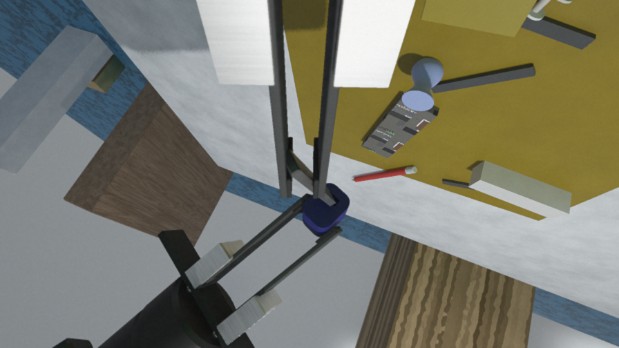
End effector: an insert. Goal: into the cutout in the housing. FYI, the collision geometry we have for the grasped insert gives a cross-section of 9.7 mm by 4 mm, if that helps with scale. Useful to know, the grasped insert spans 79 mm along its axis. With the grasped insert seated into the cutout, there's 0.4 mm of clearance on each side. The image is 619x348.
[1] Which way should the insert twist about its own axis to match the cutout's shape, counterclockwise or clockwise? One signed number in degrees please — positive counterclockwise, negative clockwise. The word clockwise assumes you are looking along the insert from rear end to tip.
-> 19
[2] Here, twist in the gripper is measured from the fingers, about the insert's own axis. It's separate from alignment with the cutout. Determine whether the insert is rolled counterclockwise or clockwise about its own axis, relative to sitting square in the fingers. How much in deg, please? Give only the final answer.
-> 28° counterclockwise
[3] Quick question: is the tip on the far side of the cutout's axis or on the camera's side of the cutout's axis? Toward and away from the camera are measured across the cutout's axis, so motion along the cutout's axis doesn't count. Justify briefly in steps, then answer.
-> Tip at [329, 197], cutout at [331, 197]
Gap along the axis ≈ 3.1 mm
Pushed straight in, it lands at [329, 199]
Its miss has a component of 2.1 px towards the camera
Scale that way ≈ 1.54 px/mm
Offset = 2.1 / 1.54 = 1.4 mm
Answer: Camera's side
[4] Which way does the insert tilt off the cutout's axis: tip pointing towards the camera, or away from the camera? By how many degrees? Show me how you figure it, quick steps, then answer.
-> Tip at [329, 197]
50 mm back along its center line: [309, 179]
If it were straight, that would be at [338, 159]
The difference has a component of 23.9 px towards the camera
At about 1.99 px/mm, that's 23.9 / 1.99 = 12.0 mm
Its rear end leans asin(12.0 / 50) = 14° that way, so its tip points away from the camera
Answer: 14° away
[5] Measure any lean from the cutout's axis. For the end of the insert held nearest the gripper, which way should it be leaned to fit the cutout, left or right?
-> right
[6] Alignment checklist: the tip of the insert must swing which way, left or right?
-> left
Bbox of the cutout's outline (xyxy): [322, 189, 340, 206]
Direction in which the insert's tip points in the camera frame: [0.24, 0.24, 0.94]
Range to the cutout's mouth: 19.3 cm
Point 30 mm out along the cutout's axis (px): [336, 177]
